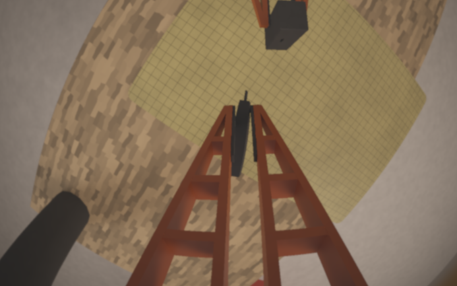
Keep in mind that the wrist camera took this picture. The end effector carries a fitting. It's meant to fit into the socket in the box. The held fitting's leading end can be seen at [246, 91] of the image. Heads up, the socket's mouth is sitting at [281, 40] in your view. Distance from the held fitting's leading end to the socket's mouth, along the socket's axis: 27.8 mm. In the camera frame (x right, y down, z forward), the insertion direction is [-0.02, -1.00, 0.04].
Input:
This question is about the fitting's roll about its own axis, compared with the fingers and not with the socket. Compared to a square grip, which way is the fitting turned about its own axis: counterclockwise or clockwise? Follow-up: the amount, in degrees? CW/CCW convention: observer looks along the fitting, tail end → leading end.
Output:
Hard to tell from this view: somewhere between 28 degrees clockwise and 15 degrees counterclockwise. I'd look again from closer, or from another side.

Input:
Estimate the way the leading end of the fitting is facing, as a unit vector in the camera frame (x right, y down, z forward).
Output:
[0.14, -0.98, 0.12]

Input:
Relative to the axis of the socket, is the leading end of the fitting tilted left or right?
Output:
Right

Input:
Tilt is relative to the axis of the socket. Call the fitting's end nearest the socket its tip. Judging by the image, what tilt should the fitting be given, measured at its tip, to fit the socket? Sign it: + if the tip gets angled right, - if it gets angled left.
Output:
-9°

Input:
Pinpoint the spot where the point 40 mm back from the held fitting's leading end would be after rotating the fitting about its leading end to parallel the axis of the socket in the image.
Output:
[248, 168]

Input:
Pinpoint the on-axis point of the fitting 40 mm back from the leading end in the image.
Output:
[235, 169]

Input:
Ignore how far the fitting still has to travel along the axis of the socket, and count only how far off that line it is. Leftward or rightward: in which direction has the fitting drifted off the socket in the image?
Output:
Leftward

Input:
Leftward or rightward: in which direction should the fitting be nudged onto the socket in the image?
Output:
Rightward

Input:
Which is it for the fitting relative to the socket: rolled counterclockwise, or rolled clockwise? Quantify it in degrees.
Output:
Hard to tell from this view: probably between 12 degrees clockwise and 30 degrees counterclockwise. A closer look or another angle would help.

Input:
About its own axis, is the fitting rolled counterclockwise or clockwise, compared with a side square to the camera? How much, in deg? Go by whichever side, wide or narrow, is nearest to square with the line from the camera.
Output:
Can't tell exactly from this view: somewhere between 19 degrees clockwise and 24 degrees counterclockwise. I'd look again from closer, or from another side.

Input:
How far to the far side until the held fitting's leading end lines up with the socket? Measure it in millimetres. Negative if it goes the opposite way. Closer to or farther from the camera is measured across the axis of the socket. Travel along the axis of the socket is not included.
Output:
5.7

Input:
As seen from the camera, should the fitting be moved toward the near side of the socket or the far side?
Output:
far

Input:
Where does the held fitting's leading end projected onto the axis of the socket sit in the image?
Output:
[284, 90]

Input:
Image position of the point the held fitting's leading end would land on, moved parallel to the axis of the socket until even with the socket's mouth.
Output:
[245, 38]
